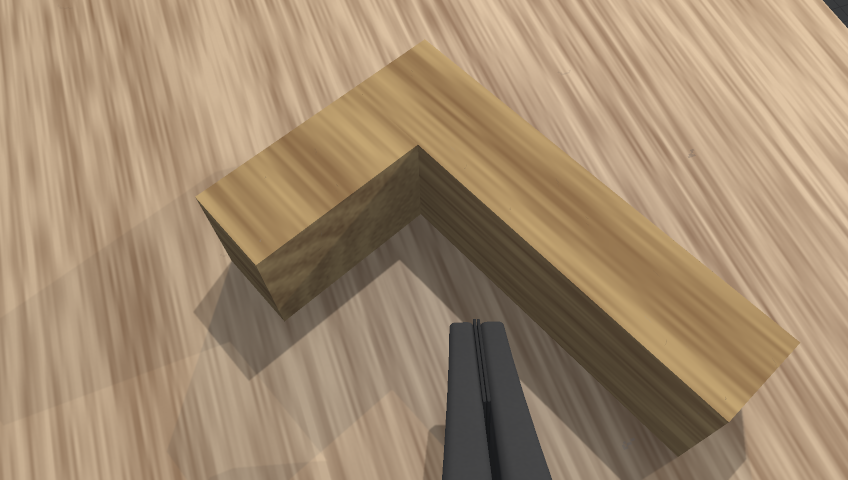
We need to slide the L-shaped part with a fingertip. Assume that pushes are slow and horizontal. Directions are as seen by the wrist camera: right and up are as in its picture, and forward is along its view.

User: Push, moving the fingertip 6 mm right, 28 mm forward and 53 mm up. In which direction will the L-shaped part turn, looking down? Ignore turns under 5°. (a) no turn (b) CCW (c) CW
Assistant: b

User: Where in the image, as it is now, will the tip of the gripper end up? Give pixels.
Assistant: (489, 134)
